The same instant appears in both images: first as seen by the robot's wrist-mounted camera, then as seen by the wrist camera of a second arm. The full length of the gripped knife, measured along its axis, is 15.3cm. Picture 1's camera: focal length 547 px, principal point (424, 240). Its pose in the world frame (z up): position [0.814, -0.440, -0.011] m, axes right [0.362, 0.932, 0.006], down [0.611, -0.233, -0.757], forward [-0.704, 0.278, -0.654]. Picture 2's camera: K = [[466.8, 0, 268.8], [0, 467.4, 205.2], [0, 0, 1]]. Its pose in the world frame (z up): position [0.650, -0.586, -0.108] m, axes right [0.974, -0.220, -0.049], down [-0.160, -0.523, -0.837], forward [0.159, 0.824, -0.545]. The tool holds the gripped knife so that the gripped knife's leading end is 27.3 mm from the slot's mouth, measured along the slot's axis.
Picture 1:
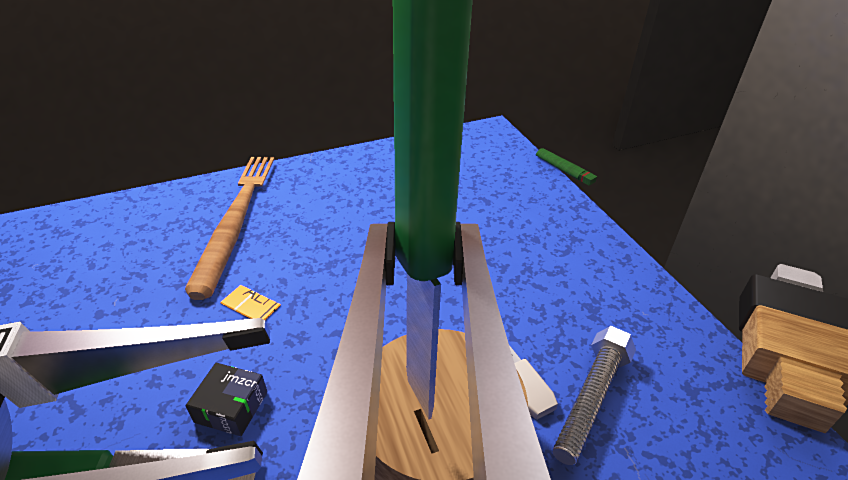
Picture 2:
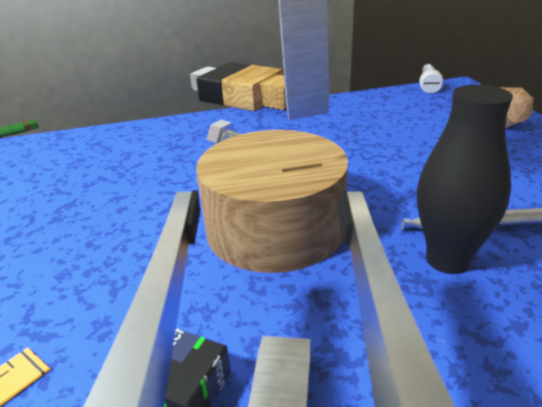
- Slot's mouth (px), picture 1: (426, 430)
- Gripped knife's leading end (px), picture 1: (419, 399)
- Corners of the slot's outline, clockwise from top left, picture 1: (413, 411), (420, 408), (439, 451), (431, 453)
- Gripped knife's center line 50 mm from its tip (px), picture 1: (422, 303)
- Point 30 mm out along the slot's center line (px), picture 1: (426, 387)
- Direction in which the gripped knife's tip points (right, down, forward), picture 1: [-0.02, 0.79, 0.62]
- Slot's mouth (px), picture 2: (302, 167)
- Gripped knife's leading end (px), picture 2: (308, 116)
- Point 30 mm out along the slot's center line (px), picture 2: (302, 108)
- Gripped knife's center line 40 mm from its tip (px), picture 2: (303, 21)
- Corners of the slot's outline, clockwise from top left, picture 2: (281, 169), (321, 163), (324, 166), (283, 172)
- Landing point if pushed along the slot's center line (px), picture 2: (308, 170)
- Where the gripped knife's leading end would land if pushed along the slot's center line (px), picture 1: (419, 437)
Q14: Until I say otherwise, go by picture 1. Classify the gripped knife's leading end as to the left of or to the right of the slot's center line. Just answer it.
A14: Left
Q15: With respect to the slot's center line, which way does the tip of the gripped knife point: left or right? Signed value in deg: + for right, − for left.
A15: -1
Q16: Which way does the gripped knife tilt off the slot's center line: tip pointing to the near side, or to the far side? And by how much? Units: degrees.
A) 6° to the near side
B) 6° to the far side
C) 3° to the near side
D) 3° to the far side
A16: C
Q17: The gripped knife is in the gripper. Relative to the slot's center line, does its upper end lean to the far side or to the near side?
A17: Far side
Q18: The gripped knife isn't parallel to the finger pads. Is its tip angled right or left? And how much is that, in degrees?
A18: Left, 1°
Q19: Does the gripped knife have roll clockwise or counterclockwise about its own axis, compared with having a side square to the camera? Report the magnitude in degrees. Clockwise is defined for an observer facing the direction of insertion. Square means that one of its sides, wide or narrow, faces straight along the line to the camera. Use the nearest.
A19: Counterclockwise, 26°
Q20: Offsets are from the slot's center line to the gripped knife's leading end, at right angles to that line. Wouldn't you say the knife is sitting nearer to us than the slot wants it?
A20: Yes
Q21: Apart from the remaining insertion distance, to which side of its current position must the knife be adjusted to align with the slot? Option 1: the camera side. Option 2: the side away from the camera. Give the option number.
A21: 2
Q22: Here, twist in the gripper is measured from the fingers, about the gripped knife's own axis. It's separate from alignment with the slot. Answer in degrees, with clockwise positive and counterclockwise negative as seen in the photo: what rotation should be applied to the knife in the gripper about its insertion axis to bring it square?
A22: +25°
